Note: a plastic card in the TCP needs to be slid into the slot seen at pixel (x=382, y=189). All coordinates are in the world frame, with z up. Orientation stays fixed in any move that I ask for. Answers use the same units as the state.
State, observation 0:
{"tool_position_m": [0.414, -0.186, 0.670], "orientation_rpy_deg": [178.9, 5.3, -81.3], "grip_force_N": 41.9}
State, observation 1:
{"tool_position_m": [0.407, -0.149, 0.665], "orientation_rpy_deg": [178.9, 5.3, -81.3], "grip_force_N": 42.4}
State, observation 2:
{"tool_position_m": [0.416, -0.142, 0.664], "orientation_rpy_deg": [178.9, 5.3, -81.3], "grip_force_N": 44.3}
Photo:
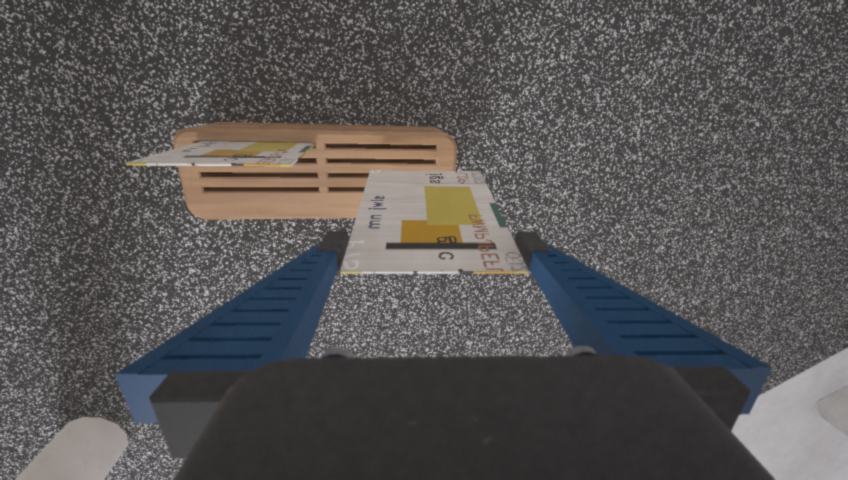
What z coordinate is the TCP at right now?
0.664
